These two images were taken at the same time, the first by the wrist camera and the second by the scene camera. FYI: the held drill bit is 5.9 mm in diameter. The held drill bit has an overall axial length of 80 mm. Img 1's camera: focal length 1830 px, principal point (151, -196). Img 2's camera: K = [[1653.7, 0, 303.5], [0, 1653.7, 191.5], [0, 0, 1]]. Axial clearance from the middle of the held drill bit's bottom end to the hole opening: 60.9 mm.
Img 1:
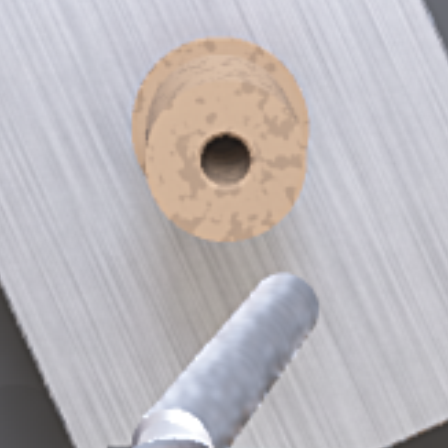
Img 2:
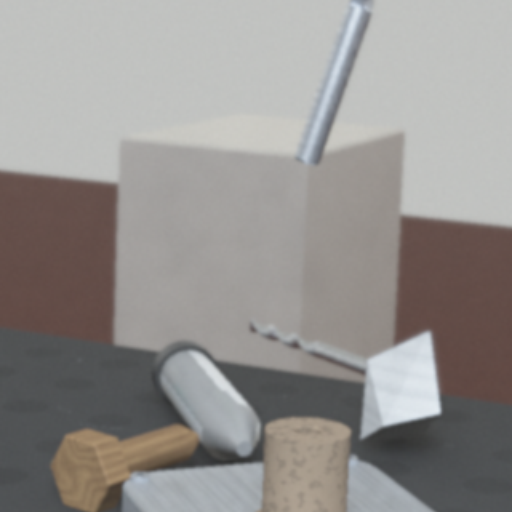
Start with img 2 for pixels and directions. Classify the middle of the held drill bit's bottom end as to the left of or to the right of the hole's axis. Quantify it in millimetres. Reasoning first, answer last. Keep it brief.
Leading end at (305, 162), hole at (307, 430)
Gap along the axis ≈ 60.9 mm
Pushed straight in, it lands at (293, 429)
Its miss has a component of 14.2 px left
Scale that way ≈ 4.44 px/mm
Offset = 14.2 / 4.44 = 3.2 mm
Answer: 3.2 mm left
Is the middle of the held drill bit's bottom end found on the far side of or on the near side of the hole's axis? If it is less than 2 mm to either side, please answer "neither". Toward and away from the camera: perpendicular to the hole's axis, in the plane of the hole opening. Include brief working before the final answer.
Leading end at (305, 162), hole at (307, 430)
Gap along the axis ≈ 60.9 mm
Pushed straight in, it lands at (293, 429)
Its miss has a component of 0.1 px to the near side
Scale that way ≈ 1.31 px/mm
Offset = 0.1 / 1.31 = 0.1 mm
Answer: neither
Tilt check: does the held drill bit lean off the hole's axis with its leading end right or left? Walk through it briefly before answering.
Leading end at (305, 162)
30 mm back along its center line: (351, 32)
If it were straight, that would be at (312, 25)
The difference has a component of 39.4 px right
At about 4.61 px/mm, that's 39.4 / 4.61 = 8.5 mm
Its back end leans asin(8.5 / 30) = 16° that way, so its leading end points left
Answer: left
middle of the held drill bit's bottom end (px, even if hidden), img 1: (287, 305)
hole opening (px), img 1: (225, 161)
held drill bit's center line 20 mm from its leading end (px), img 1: (229, 379)
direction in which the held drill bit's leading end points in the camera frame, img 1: [0.29, -0.02, 0.96]
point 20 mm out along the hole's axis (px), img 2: (312, 343)
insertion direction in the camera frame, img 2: [-0.04, 0.99, 0.15]
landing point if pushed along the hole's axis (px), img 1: (252, 160)
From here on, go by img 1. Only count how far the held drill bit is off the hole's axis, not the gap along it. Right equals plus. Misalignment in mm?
3.2 mm
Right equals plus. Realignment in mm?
-3.2 mm
